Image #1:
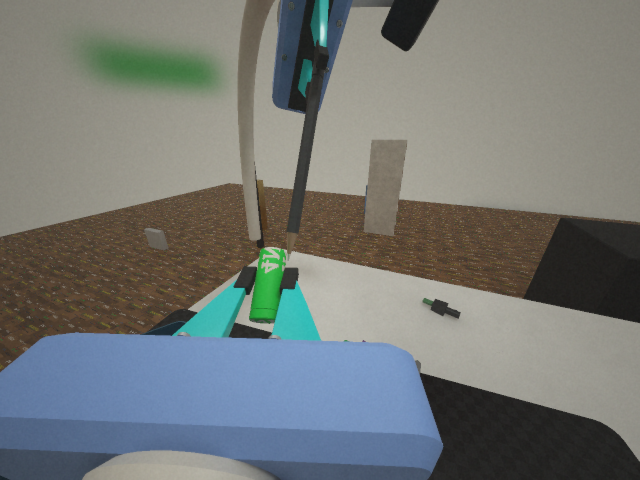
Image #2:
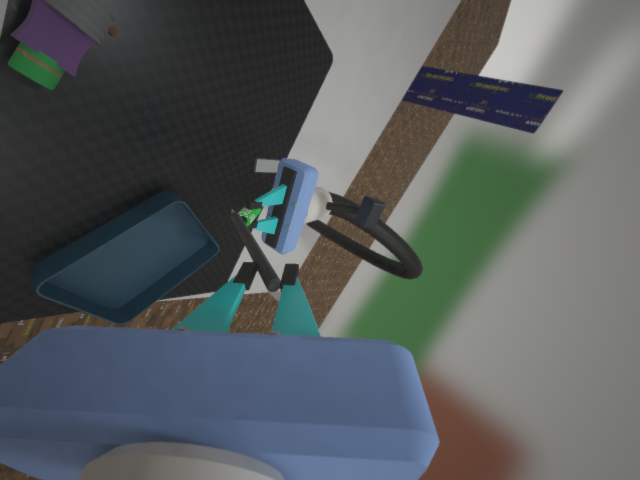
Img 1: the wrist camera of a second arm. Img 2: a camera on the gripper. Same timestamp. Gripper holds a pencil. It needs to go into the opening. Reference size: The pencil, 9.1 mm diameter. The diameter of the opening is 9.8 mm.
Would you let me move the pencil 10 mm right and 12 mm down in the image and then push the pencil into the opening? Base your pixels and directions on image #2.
No. Tilt the pencil's tail end 30° left, pivoting on its leading end. Then make that move, and guide it straight in.
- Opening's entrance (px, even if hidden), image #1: (273, 253)
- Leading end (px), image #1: (287, 260)
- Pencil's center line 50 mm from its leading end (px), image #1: (298, 193)
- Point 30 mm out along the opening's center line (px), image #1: (278, 217)
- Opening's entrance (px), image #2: (242, 220)
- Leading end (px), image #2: (232, 210)
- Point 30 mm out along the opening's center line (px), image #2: (232, 230)
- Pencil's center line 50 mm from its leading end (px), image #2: (240, 225)
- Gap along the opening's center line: 0 mm
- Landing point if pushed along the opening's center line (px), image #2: (232, 209)
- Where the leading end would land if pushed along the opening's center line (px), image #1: (287, 261)

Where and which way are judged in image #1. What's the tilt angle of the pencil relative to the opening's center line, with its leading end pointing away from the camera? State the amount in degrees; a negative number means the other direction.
30

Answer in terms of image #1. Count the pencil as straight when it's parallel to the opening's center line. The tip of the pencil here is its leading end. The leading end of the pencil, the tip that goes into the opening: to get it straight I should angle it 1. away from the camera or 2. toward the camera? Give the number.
2
